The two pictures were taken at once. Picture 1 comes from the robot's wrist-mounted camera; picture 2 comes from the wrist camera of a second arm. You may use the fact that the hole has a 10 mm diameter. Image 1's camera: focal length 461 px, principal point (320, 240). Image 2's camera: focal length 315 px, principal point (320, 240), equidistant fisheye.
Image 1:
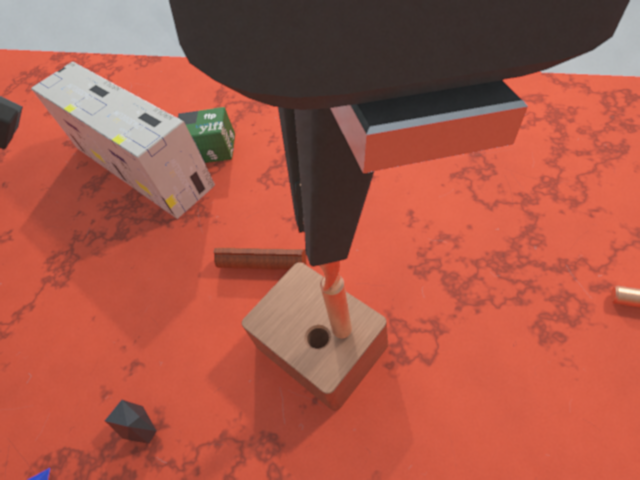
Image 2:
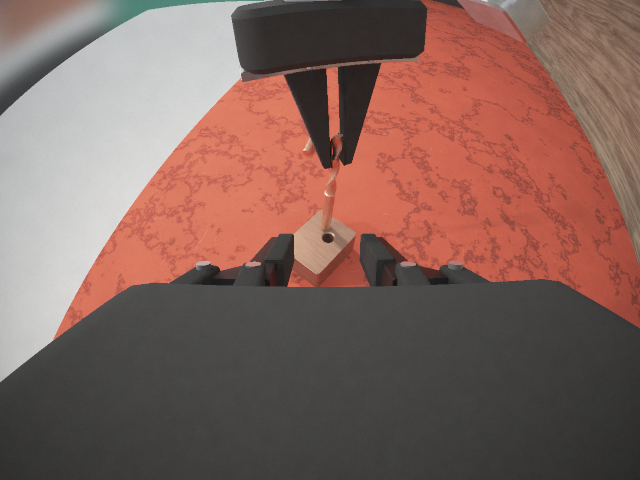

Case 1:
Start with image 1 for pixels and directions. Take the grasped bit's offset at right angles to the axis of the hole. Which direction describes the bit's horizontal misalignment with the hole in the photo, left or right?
Right
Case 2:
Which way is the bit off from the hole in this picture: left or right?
right
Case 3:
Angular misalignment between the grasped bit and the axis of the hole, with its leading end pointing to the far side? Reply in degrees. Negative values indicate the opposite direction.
+3
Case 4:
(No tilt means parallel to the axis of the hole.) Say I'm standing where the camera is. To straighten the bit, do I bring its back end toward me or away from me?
Away
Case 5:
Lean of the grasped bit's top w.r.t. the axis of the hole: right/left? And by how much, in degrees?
Right, 1 degree
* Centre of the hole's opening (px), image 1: (317, 337)
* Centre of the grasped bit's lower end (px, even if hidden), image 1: (342, 329)
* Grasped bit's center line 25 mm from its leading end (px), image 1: (336, 305)
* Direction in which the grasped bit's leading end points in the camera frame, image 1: [0.12, 0.55, 0.83]
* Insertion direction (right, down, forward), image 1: [0.15, 0.58, 0.80]
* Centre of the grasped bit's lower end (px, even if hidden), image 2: (325, 226)
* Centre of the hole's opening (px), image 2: (328, 237)
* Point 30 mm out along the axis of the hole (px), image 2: (330, 216)
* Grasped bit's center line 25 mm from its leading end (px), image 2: (327, 207)
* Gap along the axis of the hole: 1.2 mm
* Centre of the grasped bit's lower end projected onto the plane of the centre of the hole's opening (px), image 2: (325, 227)
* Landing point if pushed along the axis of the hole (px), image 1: (342, 330)
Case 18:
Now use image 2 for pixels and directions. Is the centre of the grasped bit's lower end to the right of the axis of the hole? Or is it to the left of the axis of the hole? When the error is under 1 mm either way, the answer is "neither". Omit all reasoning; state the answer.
Left
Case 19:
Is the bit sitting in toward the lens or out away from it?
out
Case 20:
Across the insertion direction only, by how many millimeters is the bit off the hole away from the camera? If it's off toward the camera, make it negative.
+10.7 mm
